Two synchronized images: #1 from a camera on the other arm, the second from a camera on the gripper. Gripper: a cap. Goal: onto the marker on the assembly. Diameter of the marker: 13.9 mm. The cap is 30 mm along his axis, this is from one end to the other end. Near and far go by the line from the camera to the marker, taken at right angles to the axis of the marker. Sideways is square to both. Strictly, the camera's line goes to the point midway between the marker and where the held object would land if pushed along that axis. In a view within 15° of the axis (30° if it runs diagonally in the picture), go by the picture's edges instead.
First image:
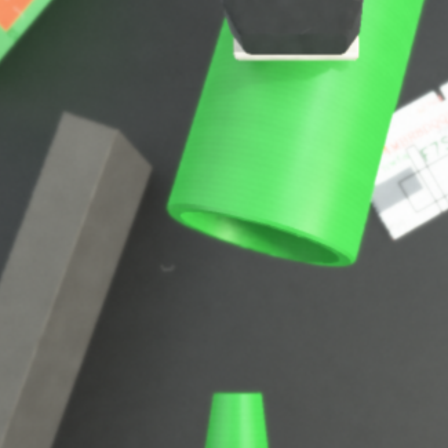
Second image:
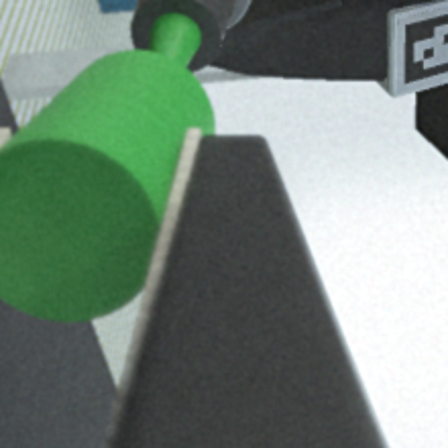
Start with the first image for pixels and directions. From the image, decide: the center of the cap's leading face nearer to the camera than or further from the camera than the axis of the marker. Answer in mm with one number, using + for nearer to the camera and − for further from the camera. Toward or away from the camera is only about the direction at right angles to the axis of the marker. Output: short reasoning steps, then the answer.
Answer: The first image: leading end at (260, 239), marker at (237, 393)
The second image: leading end at (140, 122), marker at (162, 74)
Let g be the gap along the axis, d the offset away from the first image's camera, and s the offset to the right in the first image
s ≈ 1.9 mm
In the first image it looks 13.9 mm out along the axis: 1.0 g + 0.04 d = 13.9
In the second image it looks -0.7 mm across the axis (right is positive): -0.88 d - 0.47 s = -0.7
Solving: g = 13.9 mm, d = -0.2 mm
Answer: 0.2
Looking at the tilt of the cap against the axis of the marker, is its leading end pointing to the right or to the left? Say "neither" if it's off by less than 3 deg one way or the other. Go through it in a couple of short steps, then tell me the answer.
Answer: Leading end at (260, 239)
10 mm back along its center line: (289, 137)
If it were straight, that would be at (262, 133)
The difference has a component of 27.4 px to the right
At about 10.72 px/mm, that's 27.4 / 10.72 = 2.6 mm
Its tail end leans asin(2.6 / 10) = 15° that way, so its leading end points to the left
Answer: left
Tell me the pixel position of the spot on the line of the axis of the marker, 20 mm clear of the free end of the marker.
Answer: (241, 174)
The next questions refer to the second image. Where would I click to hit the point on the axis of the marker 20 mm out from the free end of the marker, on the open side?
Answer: (131, 167)
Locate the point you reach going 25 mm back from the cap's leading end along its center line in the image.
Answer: (75, 211)
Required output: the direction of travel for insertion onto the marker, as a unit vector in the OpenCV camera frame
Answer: [0.00, -0.54, 0.84]
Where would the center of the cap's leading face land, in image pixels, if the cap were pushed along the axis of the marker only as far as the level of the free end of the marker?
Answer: (161, 62)
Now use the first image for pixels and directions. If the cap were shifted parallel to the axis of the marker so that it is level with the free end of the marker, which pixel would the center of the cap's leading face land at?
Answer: (258, 393)
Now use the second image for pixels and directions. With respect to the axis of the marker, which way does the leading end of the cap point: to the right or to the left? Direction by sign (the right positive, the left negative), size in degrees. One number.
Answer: 7
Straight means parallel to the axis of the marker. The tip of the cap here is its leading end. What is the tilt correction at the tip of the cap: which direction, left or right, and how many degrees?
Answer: Left, 7°
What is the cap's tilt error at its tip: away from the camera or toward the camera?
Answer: The tip is off by 13° away from the camera.
